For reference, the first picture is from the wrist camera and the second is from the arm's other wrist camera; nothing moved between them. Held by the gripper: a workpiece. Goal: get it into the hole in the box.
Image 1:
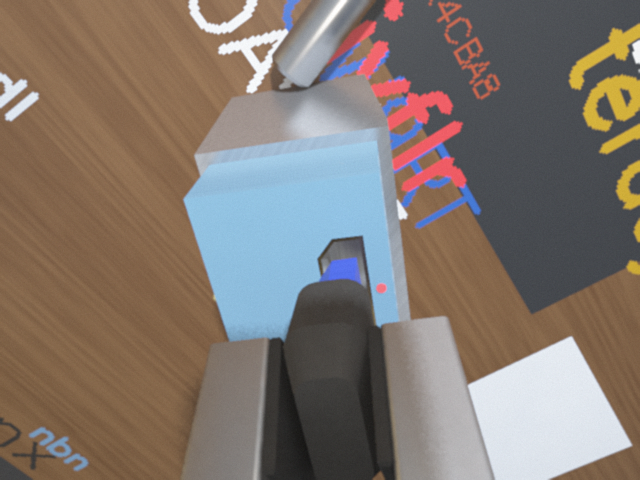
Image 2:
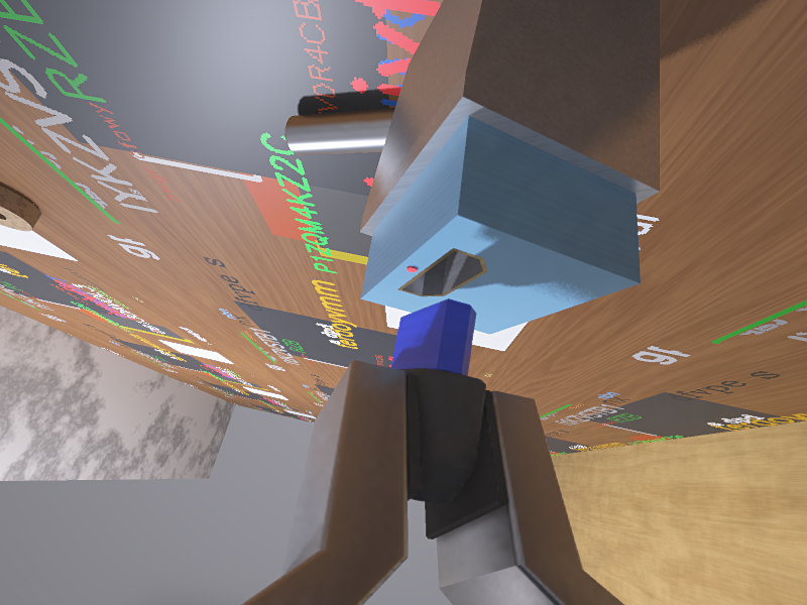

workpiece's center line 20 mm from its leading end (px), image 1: [340, 381]
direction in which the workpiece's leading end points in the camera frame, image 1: [0.10, -0.38, 0.92]
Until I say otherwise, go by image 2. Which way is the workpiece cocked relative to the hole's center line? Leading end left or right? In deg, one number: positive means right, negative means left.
2
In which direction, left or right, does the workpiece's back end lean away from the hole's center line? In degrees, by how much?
2° left
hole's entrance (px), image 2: [443, 278]
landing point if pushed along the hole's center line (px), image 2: [443, 277]
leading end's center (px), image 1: [346, 313]
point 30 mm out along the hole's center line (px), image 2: [424, 438]
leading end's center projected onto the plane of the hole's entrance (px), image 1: [347, 291]
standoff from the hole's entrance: 7.2 mm
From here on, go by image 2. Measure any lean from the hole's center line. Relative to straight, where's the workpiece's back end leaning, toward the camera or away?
It's leaning away from the camera.
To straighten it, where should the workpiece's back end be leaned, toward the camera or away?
It should be leaned toward the camera.
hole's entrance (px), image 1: [347, 291]
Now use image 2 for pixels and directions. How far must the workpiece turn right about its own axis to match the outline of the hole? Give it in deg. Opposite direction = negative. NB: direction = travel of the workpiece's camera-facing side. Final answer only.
2
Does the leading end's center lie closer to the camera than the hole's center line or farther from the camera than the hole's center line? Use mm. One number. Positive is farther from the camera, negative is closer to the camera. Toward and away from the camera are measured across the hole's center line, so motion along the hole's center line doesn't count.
-0.1
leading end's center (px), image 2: [438, 313]
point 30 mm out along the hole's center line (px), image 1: [341, 405]
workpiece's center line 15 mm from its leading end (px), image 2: [425, 393]
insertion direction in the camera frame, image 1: [0.07, -0.48, 0.88]
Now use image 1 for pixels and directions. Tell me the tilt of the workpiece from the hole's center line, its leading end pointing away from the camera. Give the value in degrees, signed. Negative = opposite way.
6
